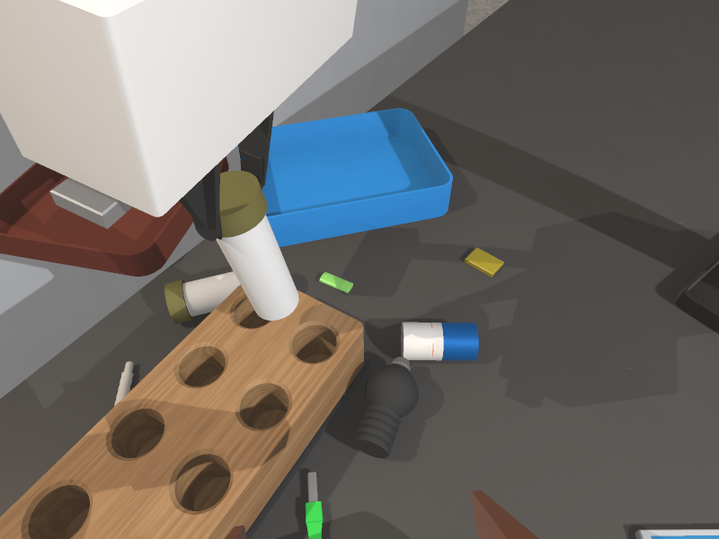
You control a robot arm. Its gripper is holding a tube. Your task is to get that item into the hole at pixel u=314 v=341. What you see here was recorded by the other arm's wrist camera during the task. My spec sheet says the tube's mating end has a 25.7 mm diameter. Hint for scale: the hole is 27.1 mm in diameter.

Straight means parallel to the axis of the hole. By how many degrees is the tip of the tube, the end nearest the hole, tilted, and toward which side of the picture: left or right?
8° to the right
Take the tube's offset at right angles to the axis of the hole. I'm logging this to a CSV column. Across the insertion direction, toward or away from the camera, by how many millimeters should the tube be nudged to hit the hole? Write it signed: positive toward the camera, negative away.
11.6
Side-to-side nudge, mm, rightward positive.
16.4 mm
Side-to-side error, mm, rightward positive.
-16.4 mm
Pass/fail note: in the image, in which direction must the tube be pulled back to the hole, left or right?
Right
